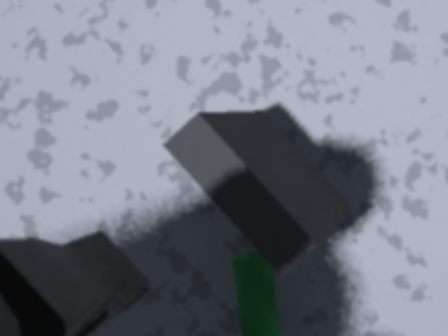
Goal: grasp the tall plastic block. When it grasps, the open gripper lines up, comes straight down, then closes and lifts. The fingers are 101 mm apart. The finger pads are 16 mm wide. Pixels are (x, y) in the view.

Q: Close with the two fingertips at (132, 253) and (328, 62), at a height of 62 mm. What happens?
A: It's held firmly, and lifts cleanly.
